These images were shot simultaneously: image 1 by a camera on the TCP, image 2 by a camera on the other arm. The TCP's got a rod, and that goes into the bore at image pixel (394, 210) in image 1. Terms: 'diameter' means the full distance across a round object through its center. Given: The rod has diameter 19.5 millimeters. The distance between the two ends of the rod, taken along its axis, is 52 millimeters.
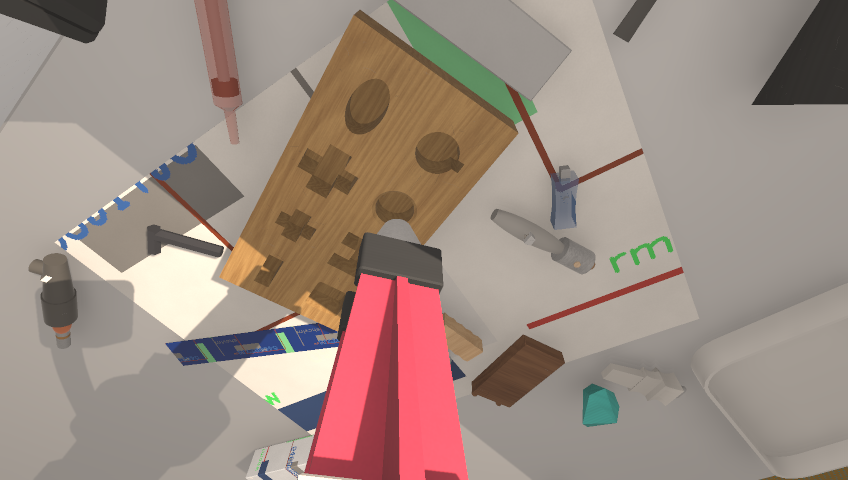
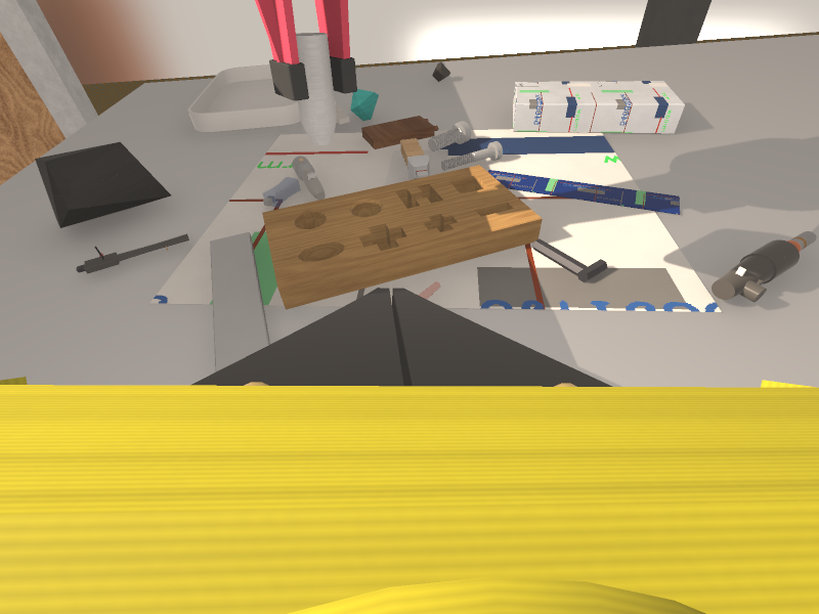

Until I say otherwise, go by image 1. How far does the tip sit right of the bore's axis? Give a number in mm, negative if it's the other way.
+2.3

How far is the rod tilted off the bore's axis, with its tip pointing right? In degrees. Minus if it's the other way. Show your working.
Tip at (397, 230)
10 mm back along its center line: (395, 247)
If it were straight, that would be at (394, 245)
The difference has a component of 1.3 px right
At about 2.74 px/mm, that's 1.3 / 2.74 = 0.5 mm
Its back end leans asin(0.5 / 10) = 3° that way, so its tip points left
Answer: -3

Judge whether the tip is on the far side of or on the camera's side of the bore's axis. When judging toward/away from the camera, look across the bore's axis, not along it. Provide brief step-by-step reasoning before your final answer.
Image 1: tip at (397, 230), bore at (394, 210)
Image 2: tip at (322, 142), bore at (366, 207)
Let g be the gap along the axis, d the offset away from image 1's camera, and s the offset to the right in image 1
s ≈ 2.3 mm
In image 1 it looks 7.2 mm out along the axis: 0.52 g + 0.85 d - 0.01 s = 7.2
In image 2 it looks 38.8 mm out along the axis: 0.87 g + 0.29 d + 0.39 s = 38.8
Solving: g = 51.2 mm, d = -22.8 mm
Answer: camera's side

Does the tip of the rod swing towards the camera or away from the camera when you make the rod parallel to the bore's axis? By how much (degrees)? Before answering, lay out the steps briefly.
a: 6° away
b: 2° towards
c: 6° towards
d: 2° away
If it were straight, the rod would be seen about 34° from end-on
It's seen about 40° from end-on
Its back end leans 40 - 34 = 6° away from the camera, so its tip points towards the camera
Answer: a

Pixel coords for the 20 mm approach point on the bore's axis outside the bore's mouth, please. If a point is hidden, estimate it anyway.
(391, 232)

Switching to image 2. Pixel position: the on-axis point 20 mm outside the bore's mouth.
(362, 180)

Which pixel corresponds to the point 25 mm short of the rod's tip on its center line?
(315, 94)

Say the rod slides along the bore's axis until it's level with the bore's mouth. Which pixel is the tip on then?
(337, 220)

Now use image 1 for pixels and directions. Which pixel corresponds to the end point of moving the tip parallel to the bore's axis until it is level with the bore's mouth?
(404, 171)

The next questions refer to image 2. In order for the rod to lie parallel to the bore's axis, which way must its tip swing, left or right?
right

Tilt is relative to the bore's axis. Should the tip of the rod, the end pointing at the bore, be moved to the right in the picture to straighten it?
Yes
